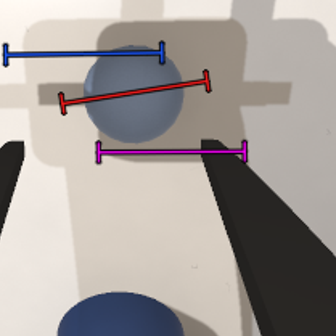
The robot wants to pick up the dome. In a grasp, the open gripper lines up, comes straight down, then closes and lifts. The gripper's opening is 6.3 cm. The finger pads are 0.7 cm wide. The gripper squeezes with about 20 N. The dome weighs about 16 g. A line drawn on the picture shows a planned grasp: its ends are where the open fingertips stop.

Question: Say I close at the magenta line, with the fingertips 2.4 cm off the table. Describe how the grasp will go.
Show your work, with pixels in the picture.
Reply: Open fingertips: (98, 152) and (244, 151)
Way in: clear.
Between the pads: nothing. They close 0.6 cm short of it.
Answer: The fingers miss it, and close on air.
